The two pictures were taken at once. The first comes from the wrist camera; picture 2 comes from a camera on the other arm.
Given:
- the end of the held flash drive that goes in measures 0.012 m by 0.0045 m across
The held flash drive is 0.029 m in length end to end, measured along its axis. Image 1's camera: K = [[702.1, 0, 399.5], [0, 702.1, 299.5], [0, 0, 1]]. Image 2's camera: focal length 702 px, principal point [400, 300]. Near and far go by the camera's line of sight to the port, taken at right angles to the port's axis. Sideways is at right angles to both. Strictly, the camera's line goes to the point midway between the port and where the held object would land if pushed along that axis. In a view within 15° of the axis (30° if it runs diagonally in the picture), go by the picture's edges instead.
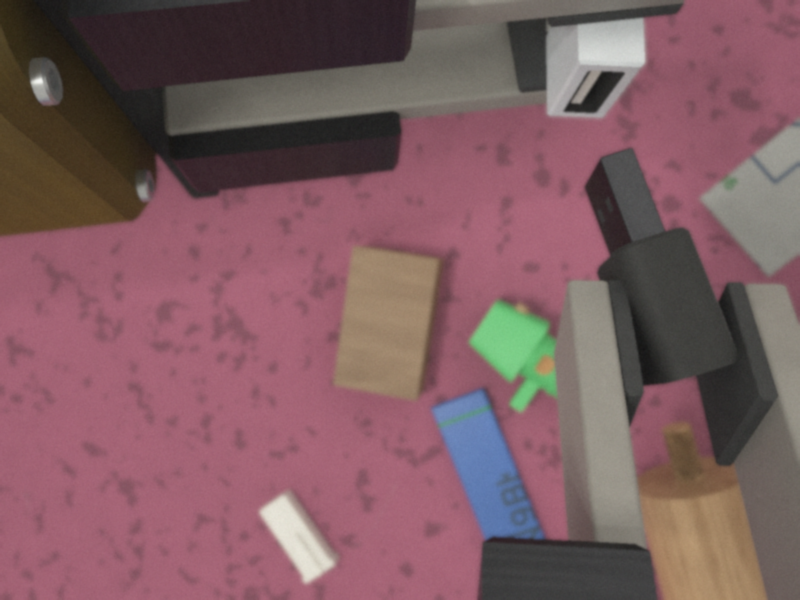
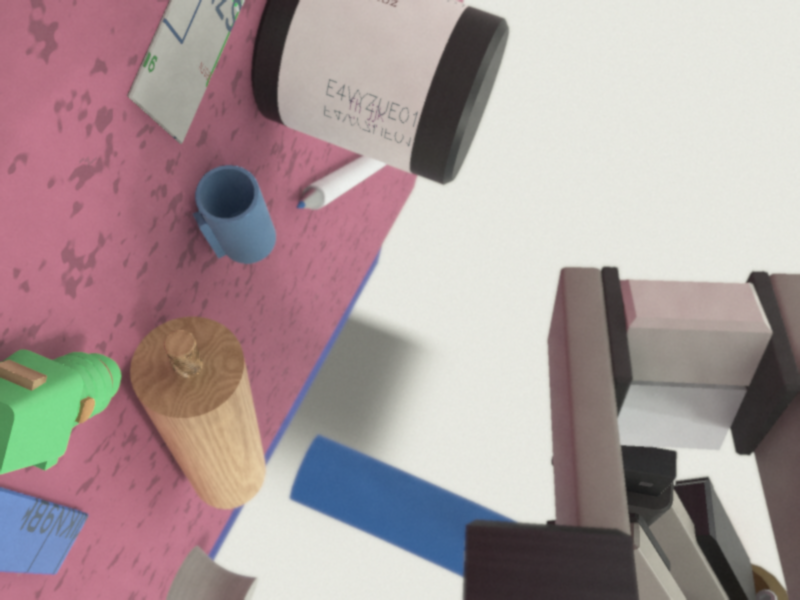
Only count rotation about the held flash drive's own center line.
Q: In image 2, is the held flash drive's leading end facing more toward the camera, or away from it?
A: toward
